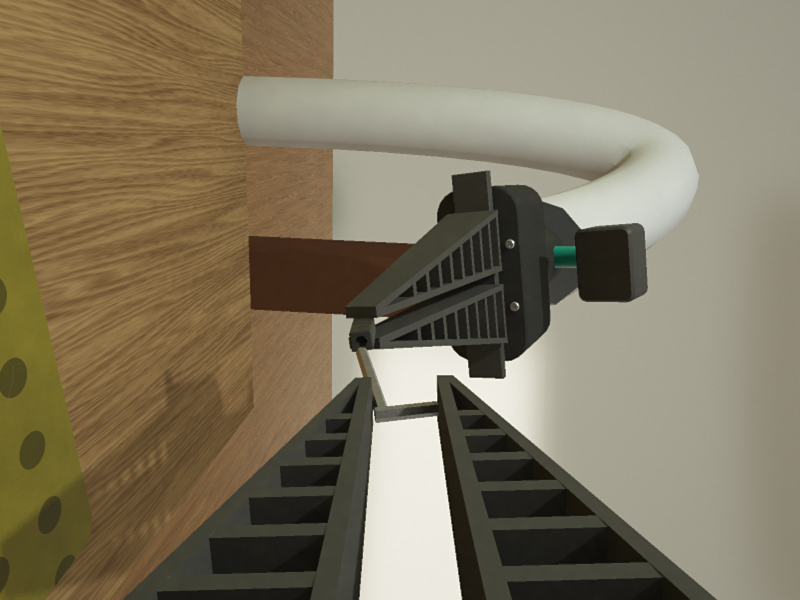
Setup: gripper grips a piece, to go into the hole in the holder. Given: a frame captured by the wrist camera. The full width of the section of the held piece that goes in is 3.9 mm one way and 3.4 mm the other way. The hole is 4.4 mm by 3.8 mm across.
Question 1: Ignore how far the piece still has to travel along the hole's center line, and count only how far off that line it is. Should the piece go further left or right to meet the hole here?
left

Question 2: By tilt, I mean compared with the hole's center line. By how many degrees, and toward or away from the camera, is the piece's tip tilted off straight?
4 degrees, toward the camera.

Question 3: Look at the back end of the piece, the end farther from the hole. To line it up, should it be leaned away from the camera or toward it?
Toward it

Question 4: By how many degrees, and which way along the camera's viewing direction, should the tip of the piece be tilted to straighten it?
4° away from the camera

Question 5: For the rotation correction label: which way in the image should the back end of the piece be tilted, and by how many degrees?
Left, 12°
